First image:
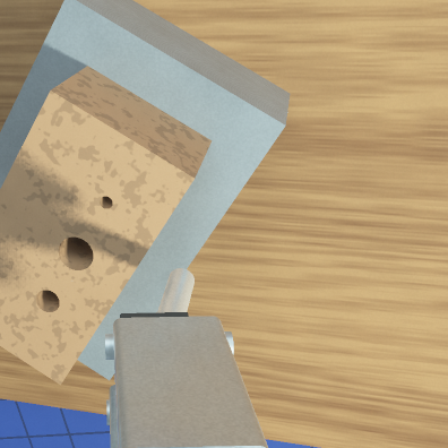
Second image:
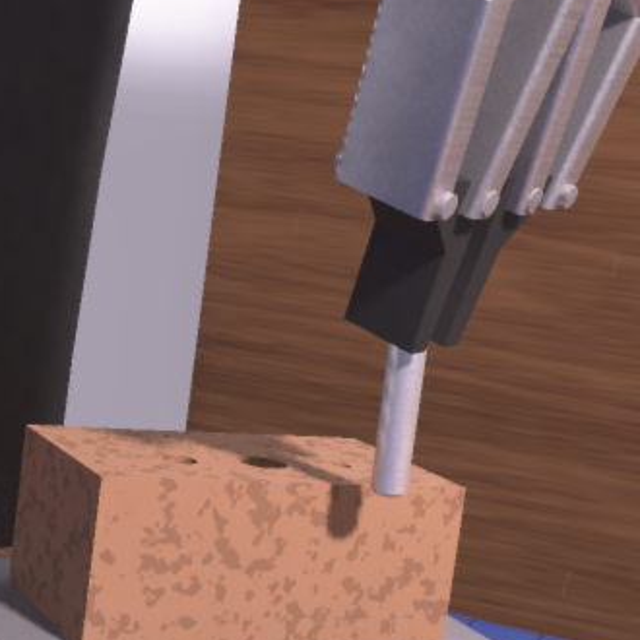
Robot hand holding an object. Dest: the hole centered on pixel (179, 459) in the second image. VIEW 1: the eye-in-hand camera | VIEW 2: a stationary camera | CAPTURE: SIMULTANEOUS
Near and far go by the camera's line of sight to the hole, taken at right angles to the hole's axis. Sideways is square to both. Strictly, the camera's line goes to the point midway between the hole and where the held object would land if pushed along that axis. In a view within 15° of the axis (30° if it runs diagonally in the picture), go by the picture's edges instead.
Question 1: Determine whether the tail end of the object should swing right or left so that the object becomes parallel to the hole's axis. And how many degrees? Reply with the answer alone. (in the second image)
0.5° right

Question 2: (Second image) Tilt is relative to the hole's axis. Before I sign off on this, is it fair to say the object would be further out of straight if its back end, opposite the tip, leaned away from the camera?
No

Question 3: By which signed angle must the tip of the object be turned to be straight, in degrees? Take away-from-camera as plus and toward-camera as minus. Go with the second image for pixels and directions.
-3.1°

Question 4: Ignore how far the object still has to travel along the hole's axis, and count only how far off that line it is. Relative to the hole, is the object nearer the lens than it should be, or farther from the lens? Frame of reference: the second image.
Nearer

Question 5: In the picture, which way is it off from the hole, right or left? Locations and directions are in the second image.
right

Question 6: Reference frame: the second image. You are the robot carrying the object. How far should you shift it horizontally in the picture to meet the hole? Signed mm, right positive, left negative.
-41 mm
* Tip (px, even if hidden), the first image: (182, 277)
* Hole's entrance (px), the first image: (47, 301)
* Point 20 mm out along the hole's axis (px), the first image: (22, 337)
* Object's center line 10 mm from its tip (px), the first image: (176, 297)
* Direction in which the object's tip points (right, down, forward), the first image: [0.26, -0.37, 0.89]
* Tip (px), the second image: (387, 493)
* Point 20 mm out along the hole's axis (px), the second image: (191, 362)
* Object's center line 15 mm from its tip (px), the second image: (398, 418)
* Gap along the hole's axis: 1 mm
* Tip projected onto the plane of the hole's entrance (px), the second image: (387, 500)
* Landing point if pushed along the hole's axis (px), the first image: (183, 275)
